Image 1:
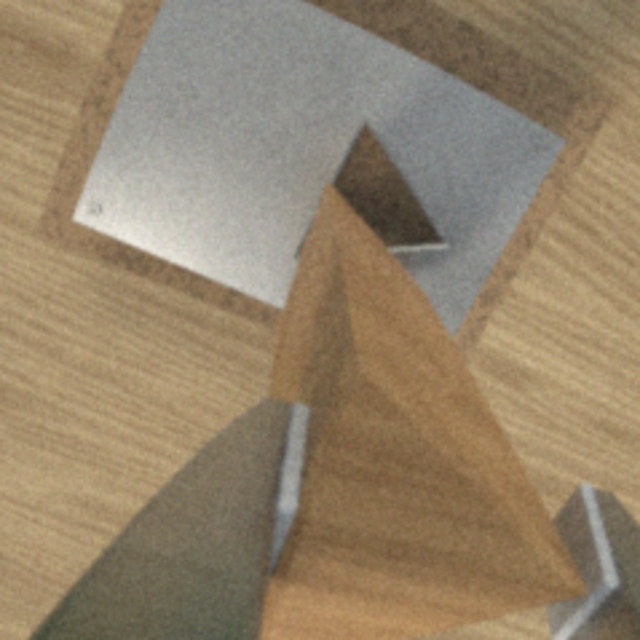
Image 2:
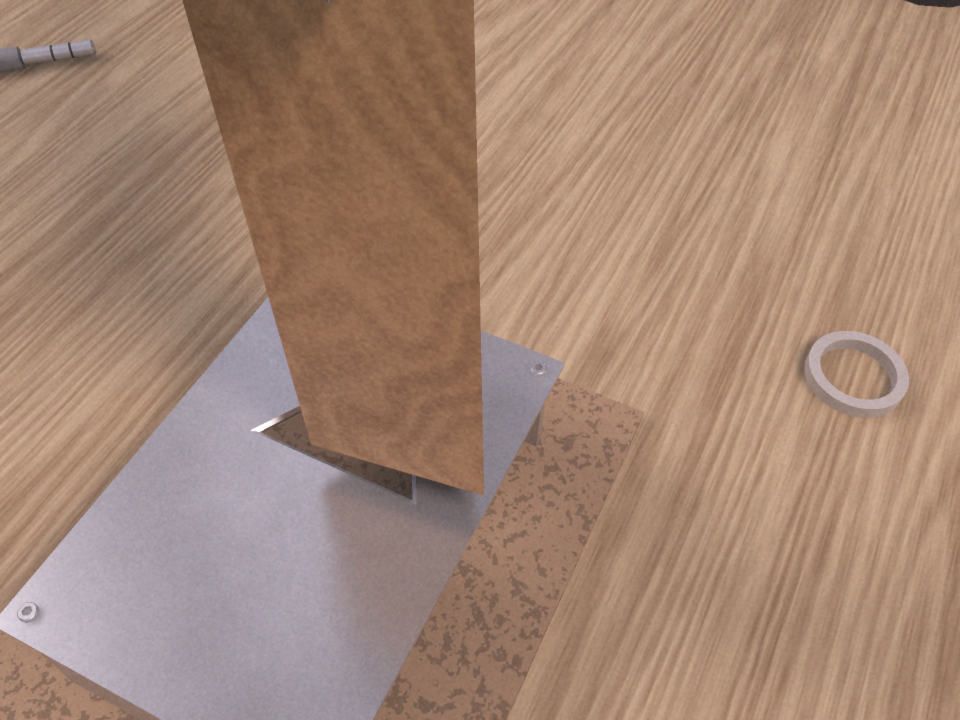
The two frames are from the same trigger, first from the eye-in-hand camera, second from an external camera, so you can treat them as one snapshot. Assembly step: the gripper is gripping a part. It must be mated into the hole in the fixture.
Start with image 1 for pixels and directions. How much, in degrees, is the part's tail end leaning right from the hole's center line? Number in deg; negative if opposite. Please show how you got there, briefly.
Leading end at (343, 265)
50 mm back along its center line: (353, 316)
If it were straight, that would be at (348, 323)
The difference has a component of 5.3 px right
At about 4.57 px/mm, that's 5.3 / 4.57 = 1.2 mm
Its tail end leans asin(1.2 / 50) = 1° that way, so its leading end points left
Answer: 1
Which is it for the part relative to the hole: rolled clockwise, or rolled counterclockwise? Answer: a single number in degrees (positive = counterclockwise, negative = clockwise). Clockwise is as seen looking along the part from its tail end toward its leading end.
7
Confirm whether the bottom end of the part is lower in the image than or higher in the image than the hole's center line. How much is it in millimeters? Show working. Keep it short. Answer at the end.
Leading end at (343, 265), hole at (369, 207)
Gap along the axis ≈ 9.7 mm
Pushed straight in, it lands at (342, 257)
Its miss has a component of 47.9 px down in the image
Scale that way ≈ 3.31 px/mm
Offset = 47.9 / 3.31 = 14.5 mm
Answer: Lower, 14.5 mm
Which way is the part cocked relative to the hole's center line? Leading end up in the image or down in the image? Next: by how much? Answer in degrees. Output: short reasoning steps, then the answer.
Leading end at (343, 265)
50 mm back along its center line: (353, 316)
If it were straight, that would be at (348, 323)
The difference has a component of 6.9 px up in the image
At about 4.31 px/mm, that's 6.9 / 4.31 = 1.6 mm
Its tail end leans asin(1.6 / 50) = 2° that way, so its leading end points down in the image
Answer: Down, 2°
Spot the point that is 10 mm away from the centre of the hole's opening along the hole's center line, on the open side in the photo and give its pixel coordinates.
(371, 214)
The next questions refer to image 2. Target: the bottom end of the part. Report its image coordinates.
(416, 430)
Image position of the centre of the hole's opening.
(360, 424)
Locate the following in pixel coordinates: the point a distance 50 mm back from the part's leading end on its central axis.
(398, 287)
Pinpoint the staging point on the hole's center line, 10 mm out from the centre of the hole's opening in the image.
(356, 402)
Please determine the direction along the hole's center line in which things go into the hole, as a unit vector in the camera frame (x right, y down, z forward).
[-0.02, 0.61, 0.79]
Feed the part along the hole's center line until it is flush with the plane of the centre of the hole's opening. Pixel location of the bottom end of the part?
(417, 451)
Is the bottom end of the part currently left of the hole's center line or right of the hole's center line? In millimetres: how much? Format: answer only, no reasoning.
Right, 13.5 mm
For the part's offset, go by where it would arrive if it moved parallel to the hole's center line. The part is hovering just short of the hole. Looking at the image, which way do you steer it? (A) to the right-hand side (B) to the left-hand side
B
